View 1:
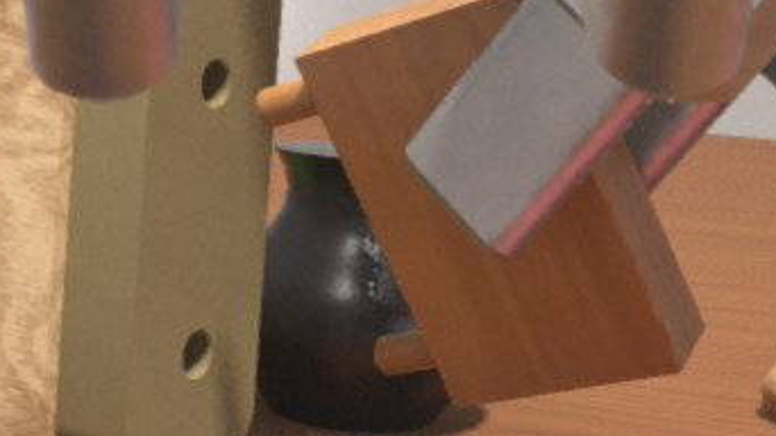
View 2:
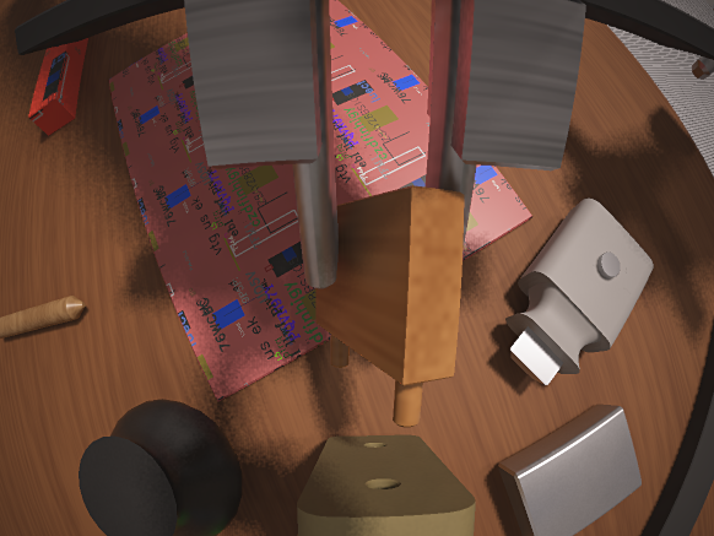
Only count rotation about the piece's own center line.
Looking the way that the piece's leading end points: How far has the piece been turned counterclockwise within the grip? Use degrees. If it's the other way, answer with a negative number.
23
